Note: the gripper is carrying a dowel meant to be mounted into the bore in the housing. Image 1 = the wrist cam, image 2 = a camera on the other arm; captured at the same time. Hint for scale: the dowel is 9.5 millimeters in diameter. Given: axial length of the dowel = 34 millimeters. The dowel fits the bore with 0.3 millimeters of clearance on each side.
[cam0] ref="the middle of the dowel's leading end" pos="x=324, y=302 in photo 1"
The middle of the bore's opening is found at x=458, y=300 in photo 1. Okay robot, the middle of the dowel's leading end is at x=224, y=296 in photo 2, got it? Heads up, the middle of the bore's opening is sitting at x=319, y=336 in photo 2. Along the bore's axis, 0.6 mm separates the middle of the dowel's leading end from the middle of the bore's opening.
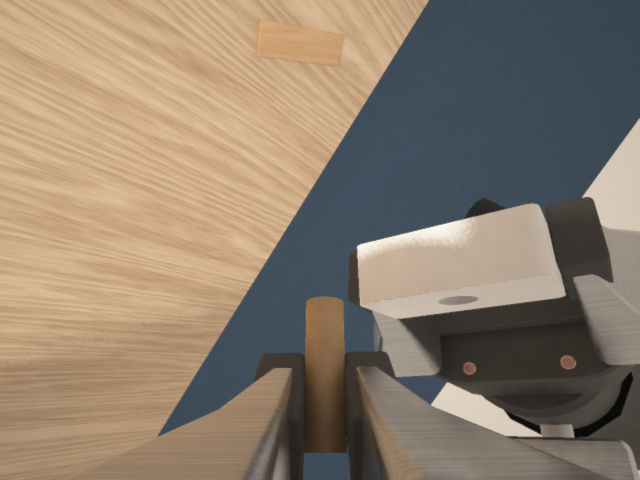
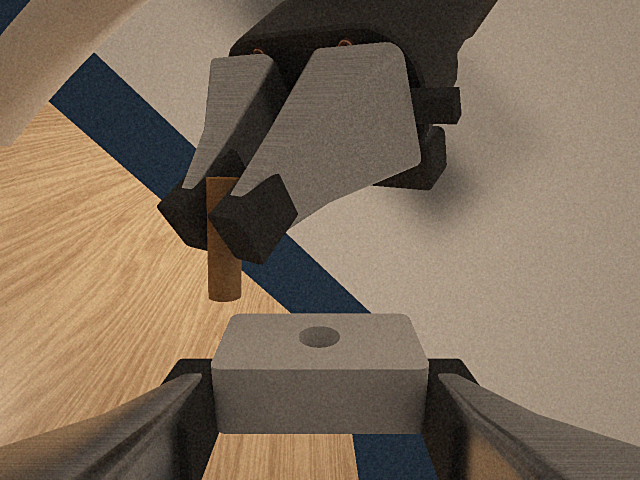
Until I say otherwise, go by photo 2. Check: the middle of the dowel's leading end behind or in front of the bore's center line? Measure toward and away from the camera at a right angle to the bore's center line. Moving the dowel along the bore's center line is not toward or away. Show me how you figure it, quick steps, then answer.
Photo 2: leading end at x=224, y=296, bore at x=319, y=336
Photo 1: leading end at x=324, y=302, bore at x=458, y=300
Let g be the gap along the axis, d the offset away from photo 2's camera, and s the offset to the right in photo 2
s ≈ -24.4 mm
In photo 2 it looks 11.5 mm out along the axis: 0.86 g + 0.5 d + 0.07 s = 11.5
In photo 1 it looks -2.4 mm out along the axis: 0.98 g - 0.2 d - 0.08 s = -2.4
Solving: g = 0.7 mm, d = 25.2 mm
Answer: Behind
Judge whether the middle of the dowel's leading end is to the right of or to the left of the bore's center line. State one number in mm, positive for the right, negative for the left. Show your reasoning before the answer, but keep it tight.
Leading end at x=224, y=296, bore at x=319, y=336
Gap along the axis ≈ 0.6 mm
Pushed straight in, it lands at x=225, y=298
Its miss has a component of 91.7 px to the left
Scale that way ≈ 3.75 px/mm
Offset = 91.7 / 3.75 = 24.5 mm
Answer: -24.5
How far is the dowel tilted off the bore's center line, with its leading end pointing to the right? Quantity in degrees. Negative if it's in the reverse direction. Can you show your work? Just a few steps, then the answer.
Leading end at x=224, y=296
30 mm back along its center line: x=224, y=193
If it were straight, that would be at x=217, y=195
The difference has a component of 5.7 px to the right
At about 3.72 px/mm, that's 5.7 / 3.72 = 1.5 mm
Its tail end leans asin(1.5 / 30) = 3° that way, so its leading end points to the left
Answer: -3
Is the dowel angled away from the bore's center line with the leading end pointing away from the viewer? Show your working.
If it were straight, the dowel would be seen about 66° from end-on
It's seen about 70° from end-on
Its tail end leans 70 - 66 = 4° away from the viewer, so its leading end points toward the viewer
Answer: No
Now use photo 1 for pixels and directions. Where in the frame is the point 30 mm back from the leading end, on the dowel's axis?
x=325, y=431
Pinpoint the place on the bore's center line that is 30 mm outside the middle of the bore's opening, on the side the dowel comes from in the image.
x=475, y=425
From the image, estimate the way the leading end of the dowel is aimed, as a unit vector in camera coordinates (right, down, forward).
[0.00, -0.89, 0.46]
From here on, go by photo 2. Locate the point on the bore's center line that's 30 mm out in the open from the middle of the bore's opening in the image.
x=319, y=217
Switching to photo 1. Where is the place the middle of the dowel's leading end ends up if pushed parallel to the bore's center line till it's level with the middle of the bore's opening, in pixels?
x=324, y=300
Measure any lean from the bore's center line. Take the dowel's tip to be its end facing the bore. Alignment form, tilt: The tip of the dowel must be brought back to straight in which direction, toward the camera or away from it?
The tip must be brought back 6° toward the camera.
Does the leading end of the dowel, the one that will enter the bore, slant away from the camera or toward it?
away
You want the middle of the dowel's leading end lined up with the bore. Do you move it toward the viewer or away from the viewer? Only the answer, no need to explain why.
Away
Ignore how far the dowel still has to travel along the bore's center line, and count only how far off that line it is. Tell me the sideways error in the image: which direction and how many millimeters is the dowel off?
Left, 34.1 mm
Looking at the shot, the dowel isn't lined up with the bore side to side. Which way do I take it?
Right
